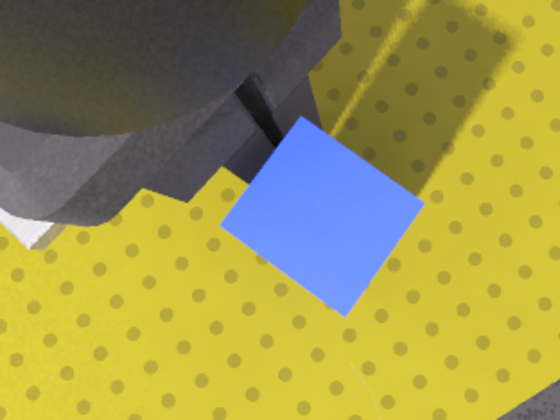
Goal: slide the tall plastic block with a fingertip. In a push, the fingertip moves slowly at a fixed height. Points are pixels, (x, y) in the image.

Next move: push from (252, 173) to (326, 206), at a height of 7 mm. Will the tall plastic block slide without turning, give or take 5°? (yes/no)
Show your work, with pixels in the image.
In the image, it goes mostly right.
The center of mass is at (330, 224). Projected to the push's height, it's at (334, 230).
The push's line passes above the center of mass.
Pushing right, above the center of mass, turns it clockwise.
Answer: no
